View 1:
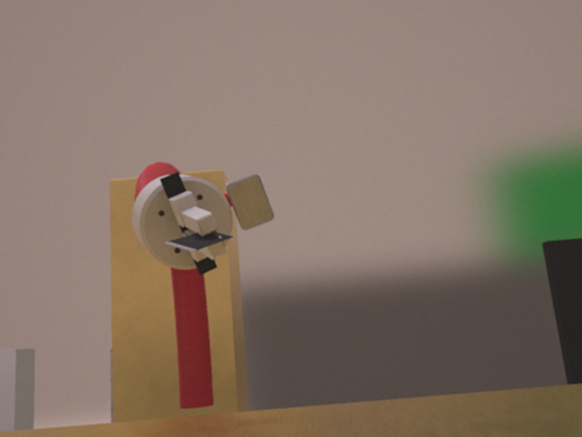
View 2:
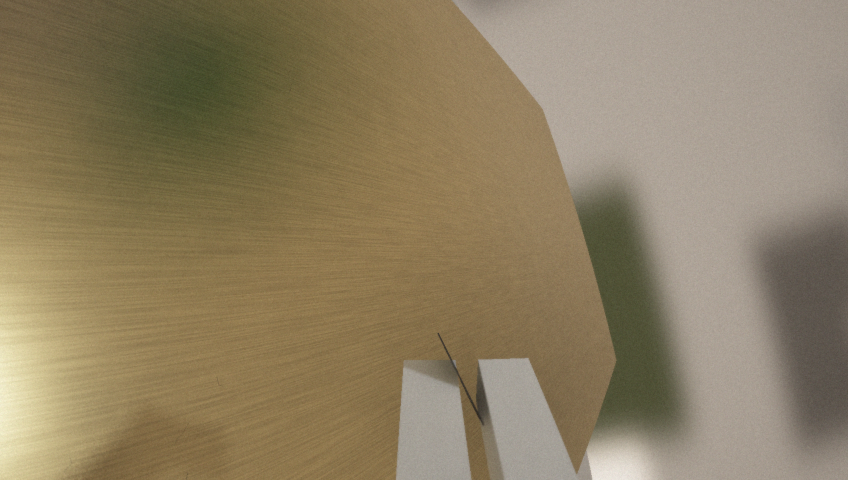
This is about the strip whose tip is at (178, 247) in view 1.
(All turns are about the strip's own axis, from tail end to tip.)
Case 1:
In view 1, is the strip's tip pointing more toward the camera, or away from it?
Toward
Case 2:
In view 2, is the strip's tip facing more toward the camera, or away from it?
Away
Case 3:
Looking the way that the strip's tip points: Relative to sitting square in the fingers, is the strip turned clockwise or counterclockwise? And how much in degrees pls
Counterclockwise, 23 degrees
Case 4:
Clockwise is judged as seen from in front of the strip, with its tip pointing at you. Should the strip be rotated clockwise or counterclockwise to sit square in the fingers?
Counterclockwise
